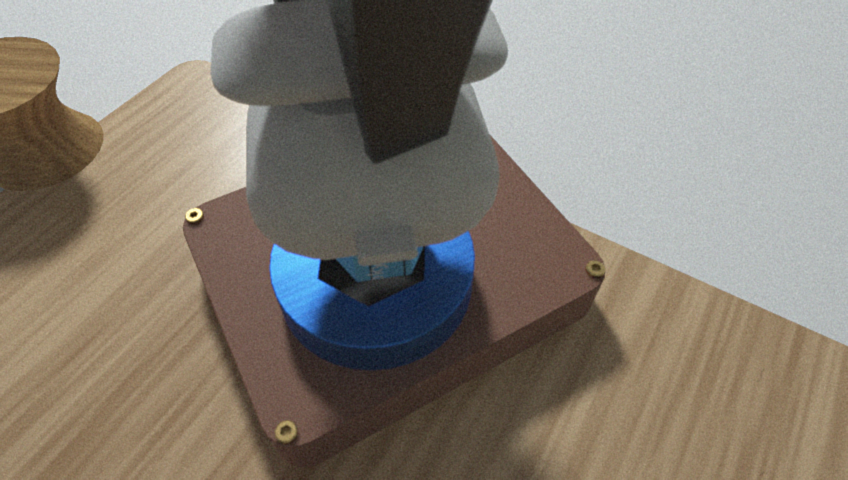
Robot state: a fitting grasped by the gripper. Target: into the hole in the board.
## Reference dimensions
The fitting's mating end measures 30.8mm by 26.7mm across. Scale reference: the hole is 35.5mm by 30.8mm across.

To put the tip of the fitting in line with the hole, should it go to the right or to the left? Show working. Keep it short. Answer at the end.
Tip at [378, 242], hole at [372, 253]
Gap along the axis ≈ 2.7 mm
Pushed straight in, it lands at [378, 247]
Its miss has a component of 6.7 px to the right
Scale that way ≈ 3.39 px/mm
Offset = 6.7 / 3.39 = 2.0 mm
Answer: left

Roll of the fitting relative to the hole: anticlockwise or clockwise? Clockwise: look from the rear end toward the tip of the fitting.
clockwise

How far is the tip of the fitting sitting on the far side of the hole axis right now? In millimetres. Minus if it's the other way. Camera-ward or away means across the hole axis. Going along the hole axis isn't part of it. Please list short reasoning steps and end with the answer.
Tip at [378, 242], hole at [372, 253]
Gap along the axis ≈ 2.7 mm
Pushed straight in, it lands at [378, 247]
Its miss has a component of 5.8 px further from the camera
Scale that way ≈ 2.75 px/mm
Offset = 5.8 / 2.75 = 2.1 mm
Answer: 2.1

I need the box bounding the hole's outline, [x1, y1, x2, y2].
[317, 210, 425, 303]

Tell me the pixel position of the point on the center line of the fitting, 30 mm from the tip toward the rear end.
[371, 171]

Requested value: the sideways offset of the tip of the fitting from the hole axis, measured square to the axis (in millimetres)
2.9 mm
